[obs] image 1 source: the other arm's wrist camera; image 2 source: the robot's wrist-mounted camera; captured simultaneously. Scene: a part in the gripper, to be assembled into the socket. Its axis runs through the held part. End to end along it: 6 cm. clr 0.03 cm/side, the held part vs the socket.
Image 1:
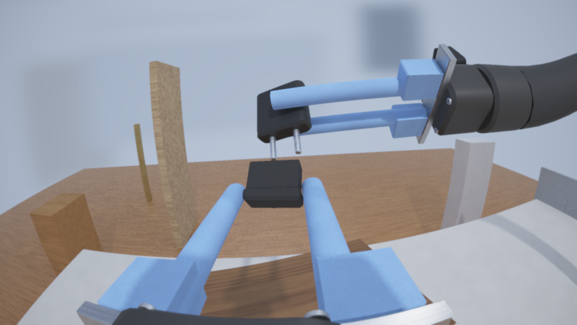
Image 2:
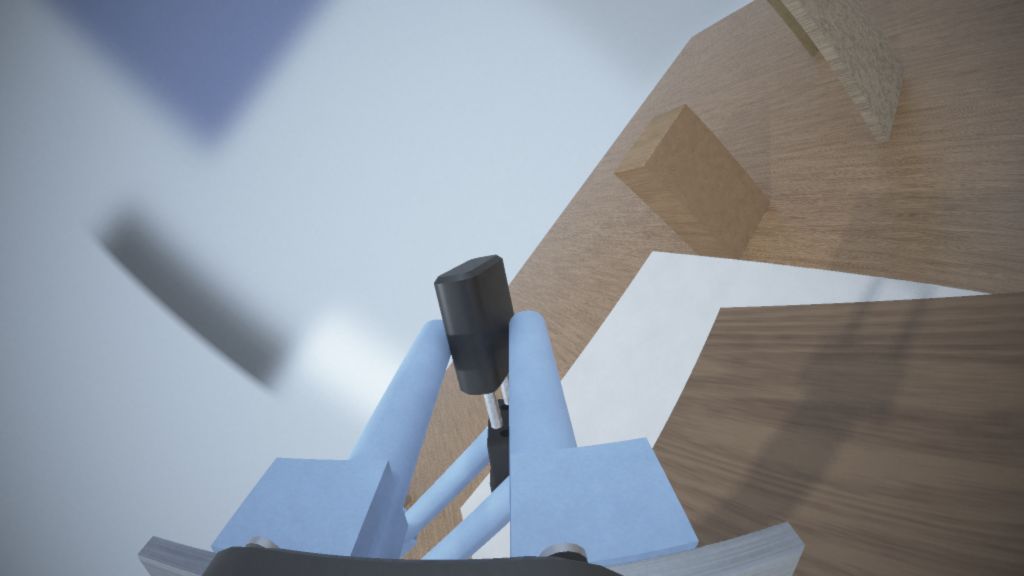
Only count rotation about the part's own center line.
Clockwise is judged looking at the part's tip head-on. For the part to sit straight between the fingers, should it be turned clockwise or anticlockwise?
clockwise
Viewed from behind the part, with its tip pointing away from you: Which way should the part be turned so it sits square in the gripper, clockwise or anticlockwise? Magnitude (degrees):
anticlockwise, 14°
